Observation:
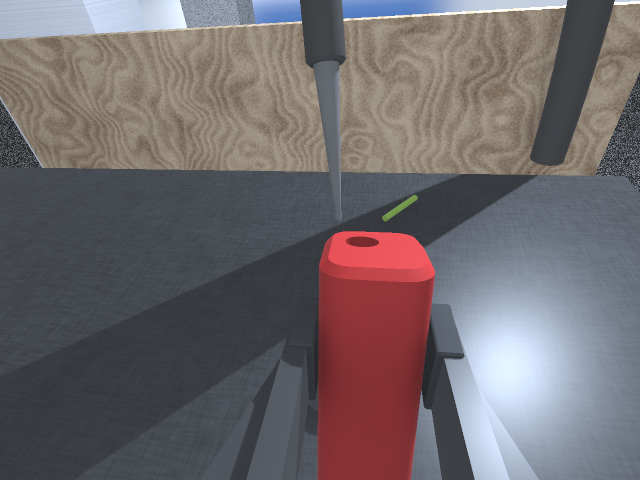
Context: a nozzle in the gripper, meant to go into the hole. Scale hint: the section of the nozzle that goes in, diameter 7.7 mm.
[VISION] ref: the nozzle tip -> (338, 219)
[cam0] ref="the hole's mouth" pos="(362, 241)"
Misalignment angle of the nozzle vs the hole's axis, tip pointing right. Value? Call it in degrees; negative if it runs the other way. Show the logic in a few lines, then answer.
Tip at (338, 219)
50 mm back along its center line: (324, 49)
If it were straight, that would be at (343, 43)
The difference has a component of 19.5 px left
At about 3.54 px/mm, that's 19.5 / 3.54 = 5.5 mm
Its tail end leans asin(5.5 / 50) = 6° that way, so its tip points right
Answer: 6

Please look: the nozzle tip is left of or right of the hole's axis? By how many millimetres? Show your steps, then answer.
Tip at (338, 219), hole at (362, 241)
Gap along the axis ≈ 0.6 mm
Pushed straight in, it lands at (338, 221)
Its miss has a component of 23.7 px left
Scale that way ≈ 3.43 px/mm
Offset = 23.7 / 3.43 = 6.9 mm
Answer: 6.9 mm left

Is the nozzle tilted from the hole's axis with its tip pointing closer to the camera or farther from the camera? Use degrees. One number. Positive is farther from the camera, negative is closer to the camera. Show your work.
If it were straight, the nozzle would be seen about 75° from end-on
It's seen about 82° from end-on
Its tail end leans 82 - 75 = 7° farther from the camera, so its tip points closer to the camera
Answer: -7

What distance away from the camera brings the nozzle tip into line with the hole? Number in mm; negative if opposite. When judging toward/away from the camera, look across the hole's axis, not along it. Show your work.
Tip at (338, 219), hole at (362, 241)
Gap along the axis ≈ 0.6 mm
Pushed straight in, it lands at (338, 221)
Its miss has a component of 19.1 px farther from the camera
Scale that way ≈ 0.98 px/mm
Offset = 19.1 / 0.98 = 19.5 mm
Answer: -19.5

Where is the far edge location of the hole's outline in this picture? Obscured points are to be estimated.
(361, 236)

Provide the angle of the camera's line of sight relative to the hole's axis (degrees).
72
